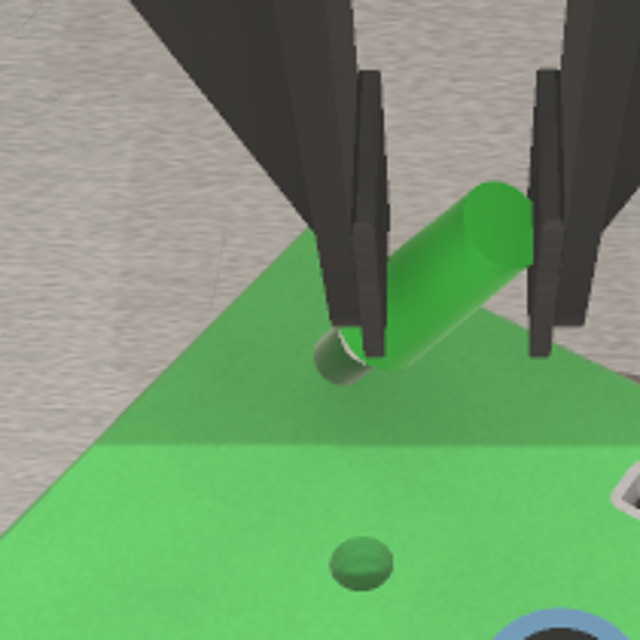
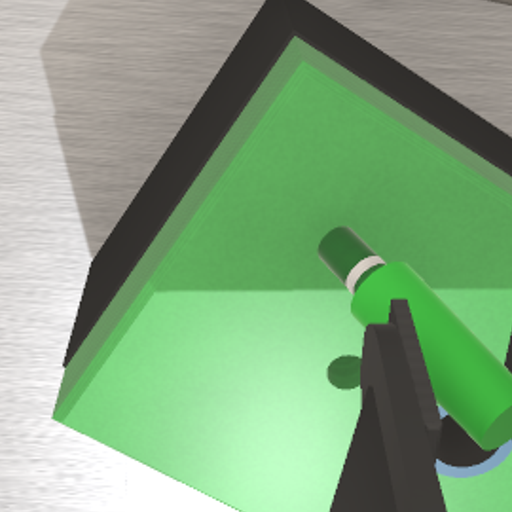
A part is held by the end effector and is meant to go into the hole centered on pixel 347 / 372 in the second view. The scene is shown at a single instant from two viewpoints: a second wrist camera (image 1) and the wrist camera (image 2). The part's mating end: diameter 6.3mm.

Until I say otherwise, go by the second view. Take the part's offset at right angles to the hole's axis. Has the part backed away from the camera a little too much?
No
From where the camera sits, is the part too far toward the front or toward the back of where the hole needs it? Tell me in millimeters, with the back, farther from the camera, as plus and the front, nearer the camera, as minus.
-24.9 mm
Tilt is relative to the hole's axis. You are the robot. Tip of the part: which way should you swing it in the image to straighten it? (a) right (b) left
a
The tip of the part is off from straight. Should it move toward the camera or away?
away
